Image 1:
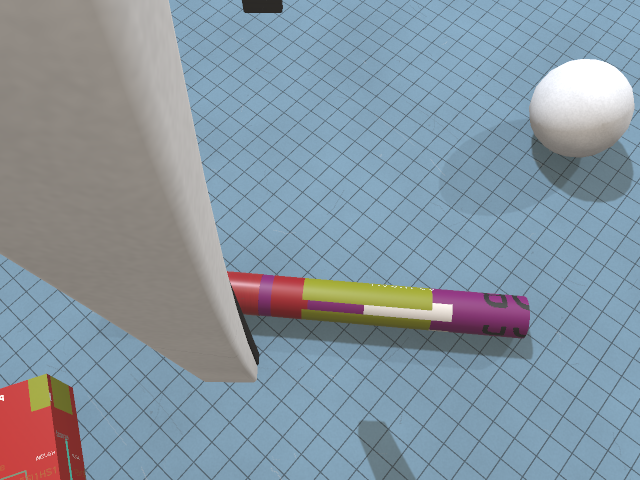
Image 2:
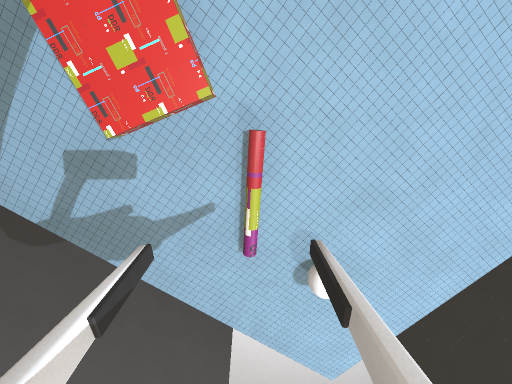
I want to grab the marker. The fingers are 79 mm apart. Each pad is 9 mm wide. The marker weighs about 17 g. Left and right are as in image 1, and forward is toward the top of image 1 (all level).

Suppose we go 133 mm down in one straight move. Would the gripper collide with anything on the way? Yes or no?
Yes
